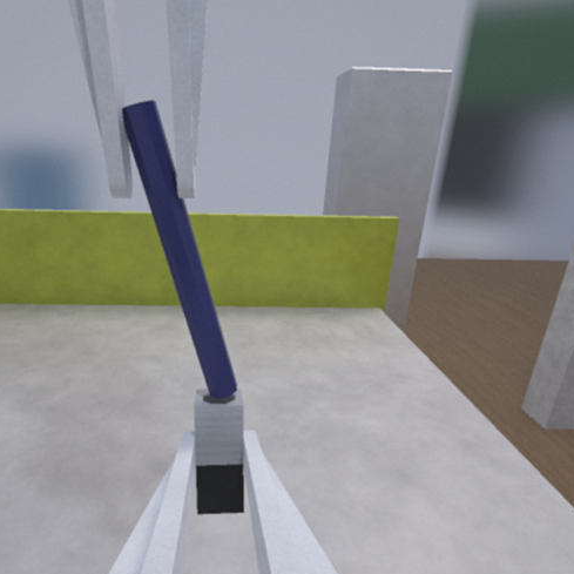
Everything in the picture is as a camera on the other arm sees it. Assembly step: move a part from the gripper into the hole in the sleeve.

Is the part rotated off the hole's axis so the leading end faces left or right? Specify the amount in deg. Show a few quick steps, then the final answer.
Leading end at (223, 390)
50 mm back along its center line: (177, 238)
If it were straight, that would be at (221, 229)
The difference has a component of 42.8 px left
At about 3.51 px/mm, that's 42.8 / 3.51 = 12.2 mm
Its tail end leans asin(12.2 / 50) = 14° that way, so its leading end points right
Answer: right, 14 degrees

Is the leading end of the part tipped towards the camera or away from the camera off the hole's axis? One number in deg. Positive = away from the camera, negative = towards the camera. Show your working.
If it were straight, the part would be seen about 70° from end-on
It's seen about 60° from end-on
Its tail end leans 70 - 60 = 10° towards the camera, so its leading end points away from the camera
Answer: 10
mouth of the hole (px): (218, 397)
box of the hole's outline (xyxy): [202, 391, 234, 403]
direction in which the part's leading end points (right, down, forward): [0.25, 0.90, 0.37]
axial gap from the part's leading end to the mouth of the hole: 3.1 mm
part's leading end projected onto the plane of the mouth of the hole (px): (224, 399)
